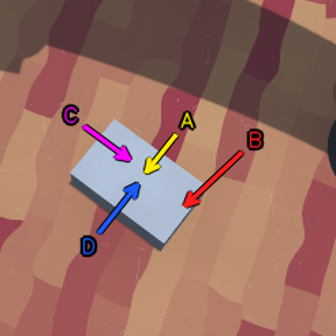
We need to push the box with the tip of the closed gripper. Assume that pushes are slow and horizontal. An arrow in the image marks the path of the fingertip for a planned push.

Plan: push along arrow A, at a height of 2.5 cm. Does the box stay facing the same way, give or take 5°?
Yes
